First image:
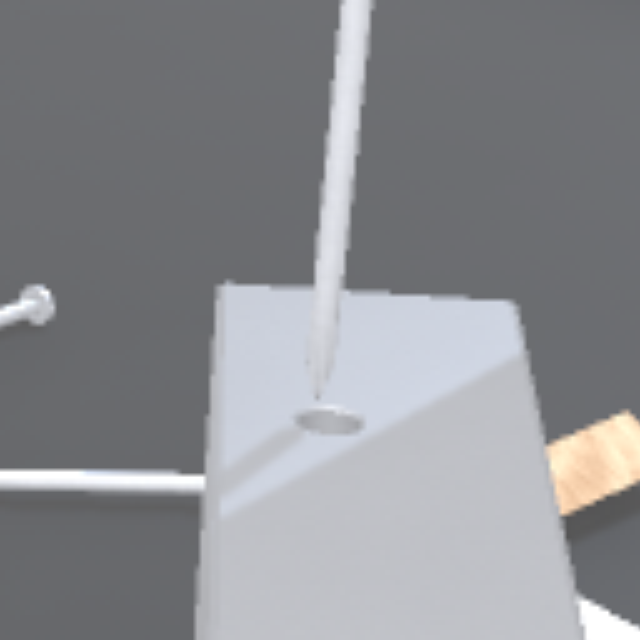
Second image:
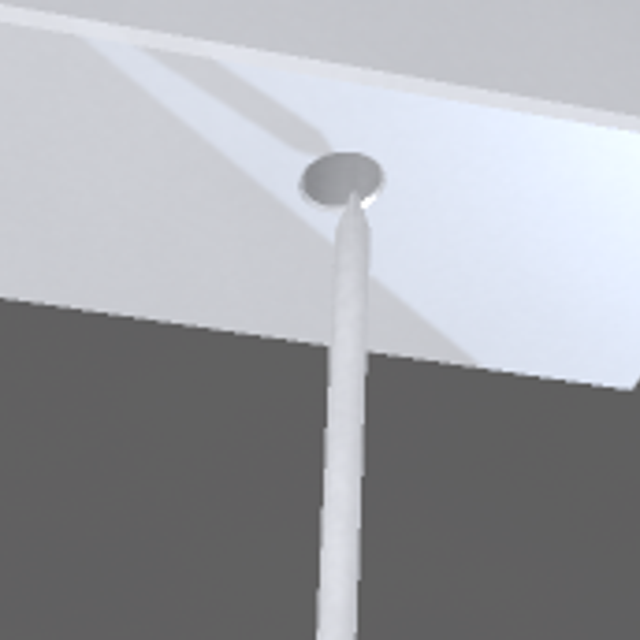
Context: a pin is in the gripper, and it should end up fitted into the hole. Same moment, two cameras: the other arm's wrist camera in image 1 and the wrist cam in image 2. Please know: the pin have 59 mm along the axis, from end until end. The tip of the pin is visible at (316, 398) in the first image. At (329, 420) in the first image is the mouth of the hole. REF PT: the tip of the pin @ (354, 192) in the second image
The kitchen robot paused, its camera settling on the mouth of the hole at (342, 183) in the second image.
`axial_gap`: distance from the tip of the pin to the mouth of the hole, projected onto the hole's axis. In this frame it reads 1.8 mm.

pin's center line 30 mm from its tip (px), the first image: (349, 74)
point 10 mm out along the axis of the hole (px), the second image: (351, 301)
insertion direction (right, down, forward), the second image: [-0.02, -0.89, 0.46]
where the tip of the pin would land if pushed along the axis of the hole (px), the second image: (352, 172)
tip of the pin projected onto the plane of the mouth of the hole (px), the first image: (315, 417)
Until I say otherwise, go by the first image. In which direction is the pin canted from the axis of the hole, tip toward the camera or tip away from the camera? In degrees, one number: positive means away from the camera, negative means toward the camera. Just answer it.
+6
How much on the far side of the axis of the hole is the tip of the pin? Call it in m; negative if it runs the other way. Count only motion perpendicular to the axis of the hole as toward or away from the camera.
+0.0003
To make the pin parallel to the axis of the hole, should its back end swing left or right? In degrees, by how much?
left, 1 deg
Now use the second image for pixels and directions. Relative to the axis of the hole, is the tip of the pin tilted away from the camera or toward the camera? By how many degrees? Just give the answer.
away, 1 deg
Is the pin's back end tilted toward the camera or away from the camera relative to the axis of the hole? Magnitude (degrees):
toward, 1 deg
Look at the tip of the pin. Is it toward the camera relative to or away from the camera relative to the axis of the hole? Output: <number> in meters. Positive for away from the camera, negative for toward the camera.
-0.0009
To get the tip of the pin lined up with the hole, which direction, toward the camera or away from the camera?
away
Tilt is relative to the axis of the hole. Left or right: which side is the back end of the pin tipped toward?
Left
